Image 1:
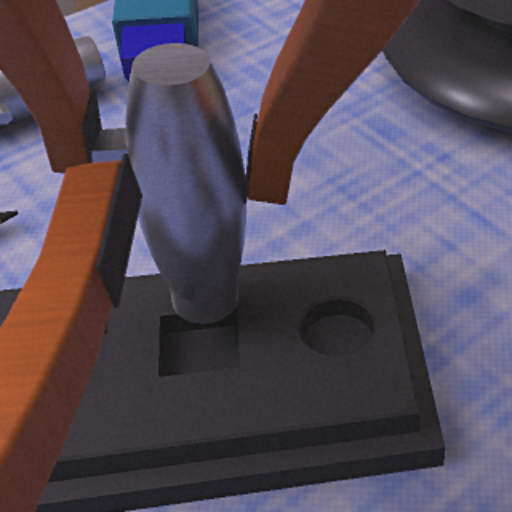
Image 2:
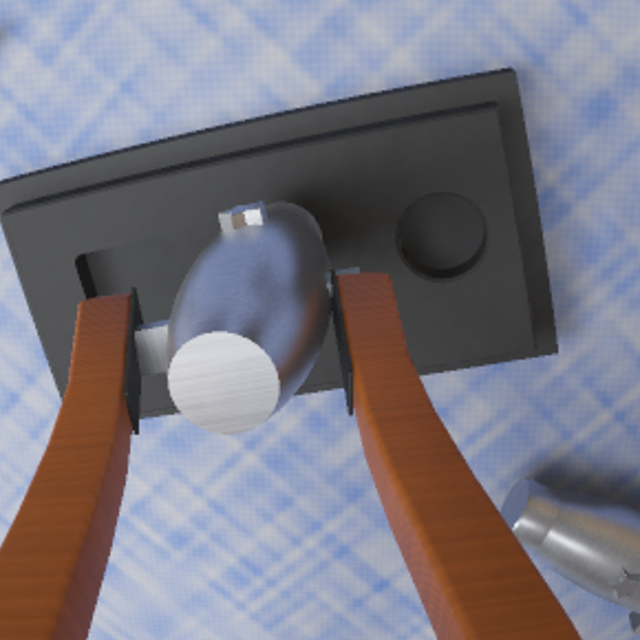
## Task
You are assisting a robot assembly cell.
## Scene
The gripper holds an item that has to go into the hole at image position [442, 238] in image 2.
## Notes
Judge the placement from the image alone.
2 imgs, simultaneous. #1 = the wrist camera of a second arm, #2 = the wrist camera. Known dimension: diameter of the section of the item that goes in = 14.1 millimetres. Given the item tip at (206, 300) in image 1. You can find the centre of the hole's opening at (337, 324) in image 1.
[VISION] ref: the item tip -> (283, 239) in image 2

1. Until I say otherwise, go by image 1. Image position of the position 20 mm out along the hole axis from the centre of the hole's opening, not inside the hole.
(334, 262)
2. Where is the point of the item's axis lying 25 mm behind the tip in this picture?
(193, 215)
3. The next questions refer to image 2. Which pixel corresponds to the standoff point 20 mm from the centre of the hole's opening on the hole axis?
(446, 274)
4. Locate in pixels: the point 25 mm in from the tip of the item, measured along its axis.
(264, 285)
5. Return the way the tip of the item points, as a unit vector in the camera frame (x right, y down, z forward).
[0.11, -0.39, 0.91]
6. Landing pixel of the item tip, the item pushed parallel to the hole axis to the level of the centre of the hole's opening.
(287, 230)
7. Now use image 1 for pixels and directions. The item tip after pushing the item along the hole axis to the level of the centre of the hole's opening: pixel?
(209, 316)
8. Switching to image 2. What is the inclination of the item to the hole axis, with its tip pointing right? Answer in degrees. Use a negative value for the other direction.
-1
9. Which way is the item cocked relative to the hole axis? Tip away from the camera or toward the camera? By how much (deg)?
1° away
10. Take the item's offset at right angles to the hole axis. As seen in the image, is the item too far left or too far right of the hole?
Too far left
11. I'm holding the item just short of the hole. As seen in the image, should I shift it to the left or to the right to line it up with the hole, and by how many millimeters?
To the right, 28 mm
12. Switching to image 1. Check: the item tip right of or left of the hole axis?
Left
